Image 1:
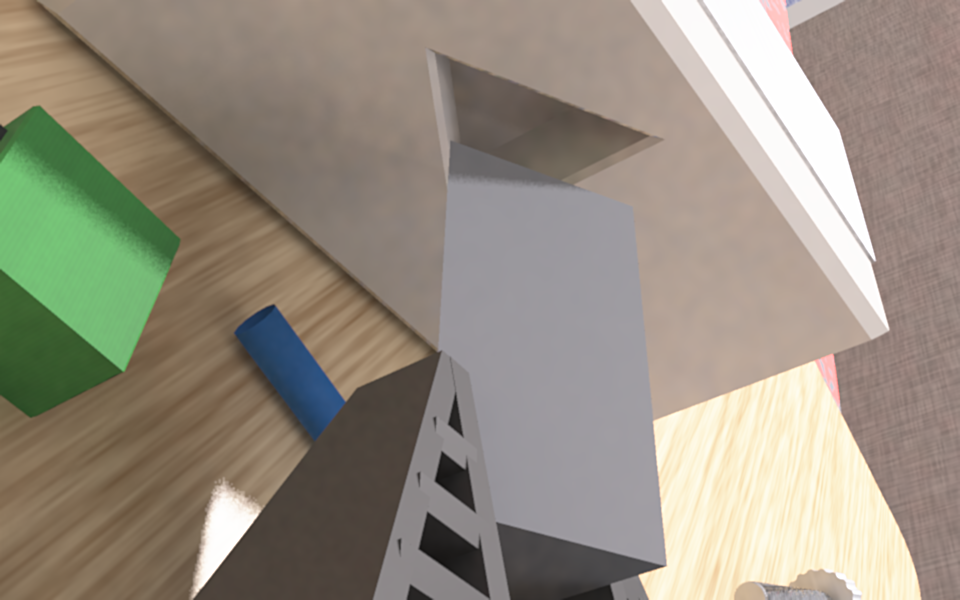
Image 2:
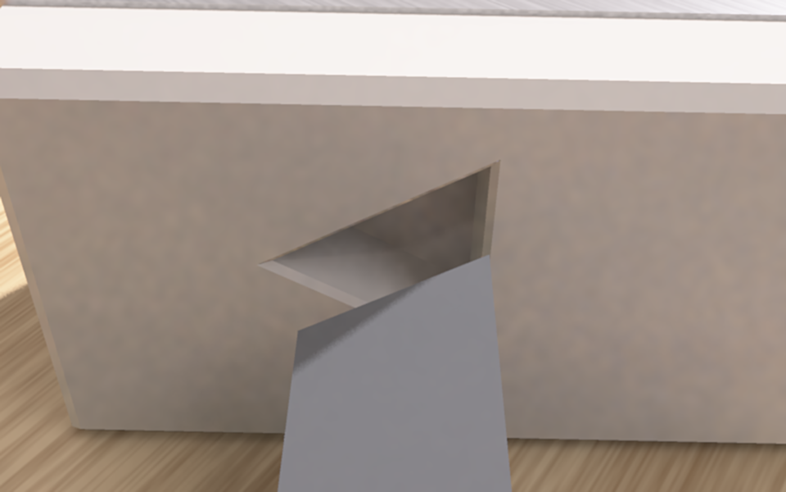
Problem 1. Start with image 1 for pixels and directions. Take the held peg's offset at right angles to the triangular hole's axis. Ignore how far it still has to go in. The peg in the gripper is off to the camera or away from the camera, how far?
Away from the camera, 0.8 mm.

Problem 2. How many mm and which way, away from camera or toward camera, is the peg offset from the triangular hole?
0.8 mm away from the camera.
